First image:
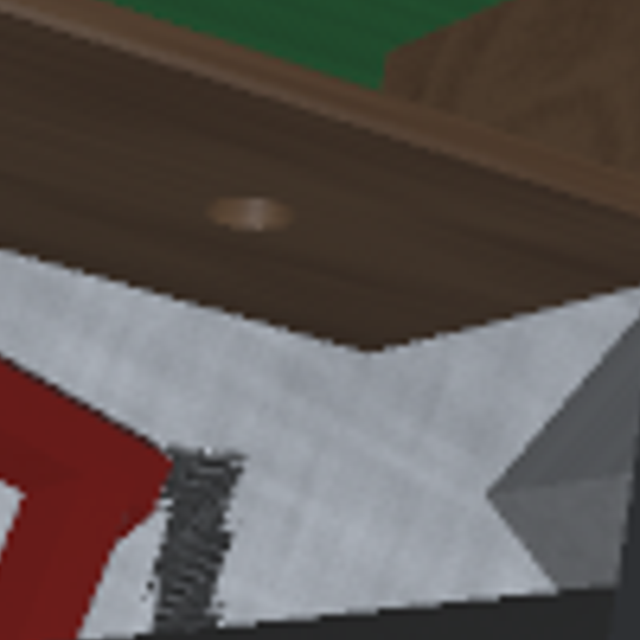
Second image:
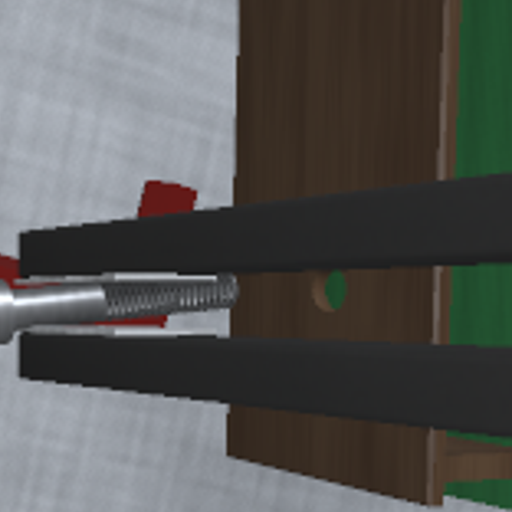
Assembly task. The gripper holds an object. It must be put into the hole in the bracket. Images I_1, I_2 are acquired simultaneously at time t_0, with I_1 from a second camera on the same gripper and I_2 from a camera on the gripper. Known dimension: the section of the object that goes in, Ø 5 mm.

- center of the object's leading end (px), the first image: (206, 450)
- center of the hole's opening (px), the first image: (250, 213)
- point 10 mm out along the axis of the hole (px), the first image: (224, 377)
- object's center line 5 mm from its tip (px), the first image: (194, 534)
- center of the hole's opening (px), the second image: (329, 289)
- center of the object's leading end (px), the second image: (227, 288)
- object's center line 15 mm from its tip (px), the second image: (109, 300)
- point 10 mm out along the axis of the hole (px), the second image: (261, 289)
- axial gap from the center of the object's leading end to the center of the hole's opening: 14 mm
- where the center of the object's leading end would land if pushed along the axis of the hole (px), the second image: (325, 288)
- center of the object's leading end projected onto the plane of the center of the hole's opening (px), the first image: (242, 215)
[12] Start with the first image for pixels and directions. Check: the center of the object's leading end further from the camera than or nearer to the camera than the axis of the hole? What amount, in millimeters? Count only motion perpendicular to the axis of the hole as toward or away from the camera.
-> 0 mm
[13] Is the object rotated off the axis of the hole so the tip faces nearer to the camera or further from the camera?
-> nearer
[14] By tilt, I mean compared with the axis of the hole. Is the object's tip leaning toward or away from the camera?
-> It's leaning toward the camera.
